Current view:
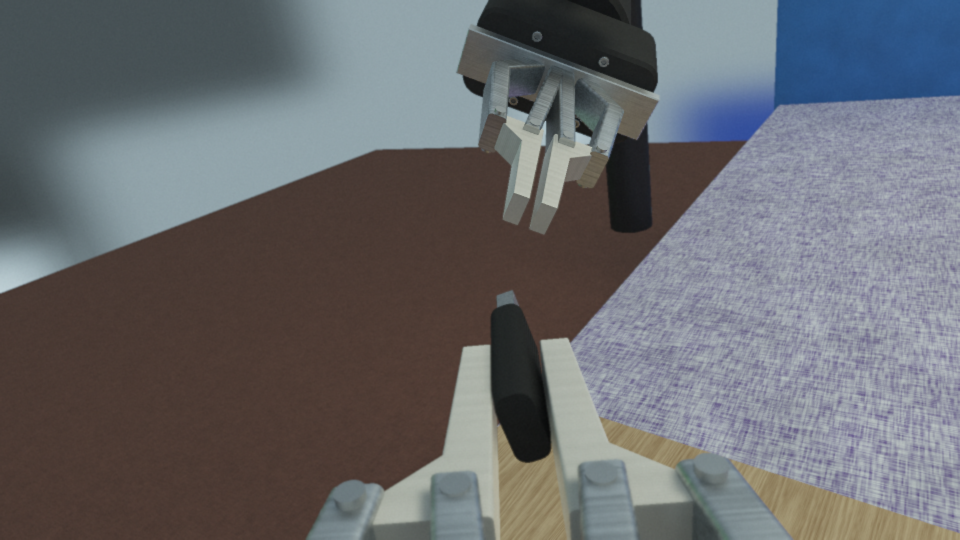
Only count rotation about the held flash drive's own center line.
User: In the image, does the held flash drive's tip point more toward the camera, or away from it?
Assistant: Away
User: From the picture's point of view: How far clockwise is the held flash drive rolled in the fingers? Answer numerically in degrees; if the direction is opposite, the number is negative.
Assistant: -15
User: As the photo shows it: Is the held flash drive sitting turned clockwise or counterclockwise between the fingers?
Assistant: Counterclockwise
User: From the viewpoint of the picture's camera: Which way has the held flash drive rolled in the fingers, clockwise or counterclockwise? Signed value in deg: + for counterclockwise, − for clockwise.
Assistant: 15
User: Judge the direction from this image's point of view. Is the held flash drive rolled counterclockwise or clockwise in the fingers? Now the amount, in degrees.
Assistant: Counterclockwise, 15°
